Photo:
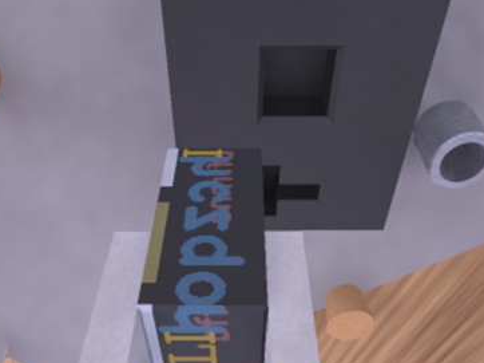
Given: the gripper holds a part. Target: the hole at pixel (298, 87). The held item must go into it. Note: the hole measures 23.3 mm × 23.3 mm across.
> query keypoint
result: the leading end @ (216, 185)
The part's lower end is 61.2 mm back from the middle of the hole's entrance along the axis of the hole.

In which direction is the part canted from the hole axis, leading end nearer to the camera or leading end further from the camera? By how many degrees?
nearer, 1°
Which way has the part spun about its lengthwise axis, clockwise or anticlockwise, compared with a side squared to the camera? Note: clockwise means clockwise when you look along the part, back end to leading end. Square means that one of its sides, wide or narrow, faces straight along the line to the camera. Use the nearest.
anticlockwise
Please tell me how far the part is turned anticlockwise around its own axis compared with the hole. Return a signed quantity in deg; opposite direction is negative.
0
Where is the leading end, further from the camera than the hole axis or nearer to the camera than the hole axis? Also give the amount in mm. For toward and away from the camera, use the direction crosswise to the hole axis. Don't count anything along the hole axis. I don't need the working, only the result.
nearer, 7 mm
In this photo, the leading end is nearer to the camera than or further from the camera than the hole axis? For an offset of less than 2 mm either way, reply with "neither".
nearer
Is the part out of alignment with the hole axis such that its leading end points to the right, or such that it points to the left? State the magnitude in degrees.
right, 1°
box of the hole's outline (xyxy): [262, 52, 338, 119]
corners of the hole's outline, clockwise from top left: (265, 52), (338, 52), (328, 119), (262, 119)
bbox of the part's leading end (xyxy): [171, 149, 257, 216]
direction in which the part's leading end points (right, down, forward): [0.01, -0.73, 0.68]
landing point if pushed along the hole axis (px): (220, 75)
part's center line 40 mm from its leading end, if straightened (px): (211, 313)
